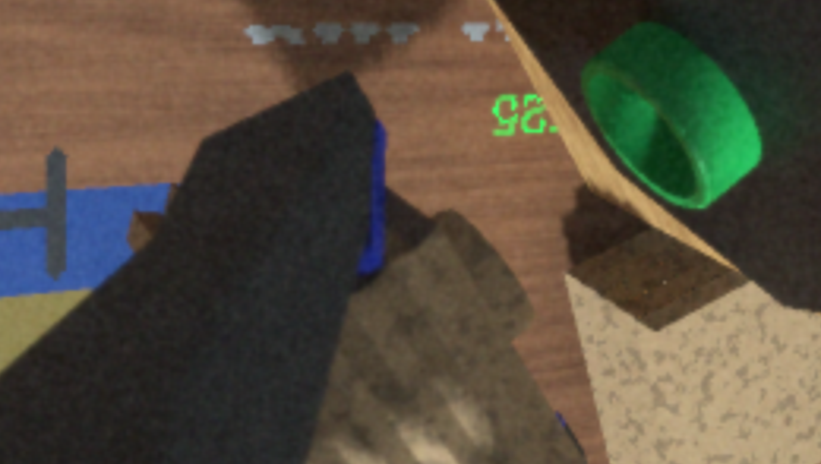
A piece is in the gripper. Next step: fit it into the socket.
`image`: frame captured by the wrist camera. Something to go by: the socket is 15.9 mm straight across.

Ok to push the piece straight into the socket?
Not yet. Shift the piece 3.2 mm further from the camera. Then slide it straight in.
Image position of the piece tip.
x=489, y=263
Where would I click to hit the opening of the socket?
x=641, y=137
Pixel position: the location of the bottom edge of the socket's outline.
x=691, y=197
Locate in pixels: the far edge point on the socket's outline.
x=621, y=153
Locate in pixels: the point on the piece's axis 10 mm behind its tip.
x=408, y=328
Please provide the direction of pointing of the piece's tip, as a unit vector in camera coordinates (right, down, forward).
[0.78, -0.58, 0.23]
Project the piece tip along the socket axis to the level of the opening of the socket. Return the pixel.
x=652, y=133
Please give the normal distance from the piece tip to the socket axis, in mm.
3.2
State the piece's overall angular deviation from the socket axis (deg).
0
